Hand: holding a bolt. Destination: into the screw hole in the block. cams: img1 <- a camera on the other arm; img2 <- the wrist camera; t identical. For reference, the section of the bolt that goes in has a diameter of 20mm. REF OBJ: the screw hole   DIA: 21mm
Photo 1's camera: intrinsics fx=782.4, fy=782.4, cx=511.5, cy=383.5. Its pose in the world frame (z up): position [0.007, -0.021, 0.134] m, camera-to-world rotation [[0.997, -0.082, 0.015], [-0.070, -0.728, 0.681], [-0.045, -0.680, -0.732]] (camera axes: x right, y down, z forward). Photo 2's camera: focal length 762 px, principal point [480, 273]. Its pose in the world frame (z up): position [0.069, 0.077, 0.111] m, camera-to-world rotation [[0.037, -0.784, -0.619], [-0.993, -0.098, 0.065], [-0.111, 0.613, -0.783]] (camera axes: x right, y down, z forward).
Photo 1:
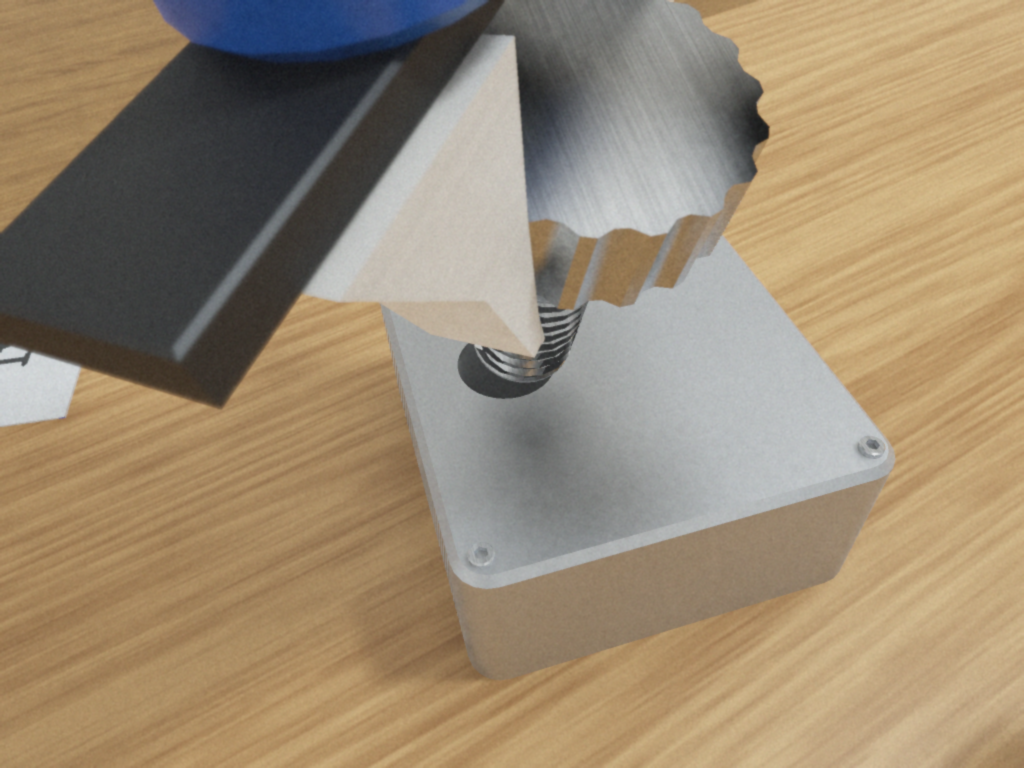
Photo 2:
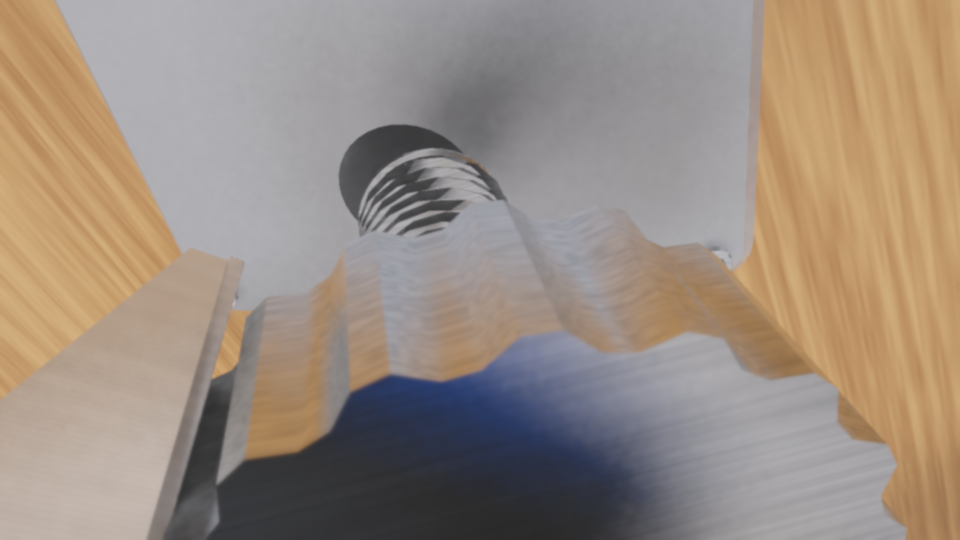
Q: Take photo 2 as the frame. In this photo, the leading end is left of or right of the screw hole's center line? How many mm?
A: Right, 4.2 mm
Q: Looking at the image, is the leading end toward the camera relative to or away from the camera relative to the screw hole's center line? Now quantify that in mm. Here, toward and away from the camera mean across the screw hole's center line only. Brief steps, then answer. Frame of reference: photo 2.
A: Photo 2: leading end at [431, 215], screw hole at [408, 188]
Photo 1: leading end at [521, 340], screw hole at [506, 362]
Let g be the gap along the axis, d the offset away from photo 2's camera, and s the offset to the right in photo 2
s ≈ 4.2 mm
In photo 2 it looks 2.3 mm out along the axis: 0.56 g + 0.83 d - 0.03 s = 2.3
In photo 1 it looks 3.2 mm across the axis (right is positive): -0.97 d - 0.25 s = 3.2
Solving: g = 10.8 mm, d = -4.4 mm
Answer: Toward, 4.4 mm
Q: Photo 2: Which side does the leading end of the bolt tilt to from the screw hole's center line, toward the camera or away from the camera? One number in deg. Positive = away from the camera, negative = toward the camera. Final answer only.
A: 13
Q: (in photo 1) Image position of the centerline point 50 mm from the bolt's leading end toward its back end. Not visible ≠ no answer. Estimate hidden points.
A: [567, 160]
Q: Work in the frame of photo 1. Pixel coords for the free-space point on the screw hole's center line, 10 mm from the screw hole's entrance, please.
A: [504, 327]
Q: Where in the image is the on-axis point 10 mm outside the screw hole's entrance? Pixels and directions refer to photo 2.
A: [394, 227]
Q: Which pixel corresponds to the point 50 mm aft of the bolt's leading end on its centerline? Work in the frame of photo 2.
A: [504, 493]
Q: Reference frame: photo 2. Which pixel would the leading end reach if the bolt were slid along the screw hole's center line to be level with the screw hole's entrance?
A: [443, 173]
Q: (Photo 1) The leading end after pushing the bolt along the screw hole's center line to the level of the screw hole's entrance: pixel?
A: [523, 378]
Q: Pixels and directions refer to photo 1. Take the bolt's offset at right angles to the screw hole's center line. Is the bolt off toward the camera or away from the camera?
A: toward the camera
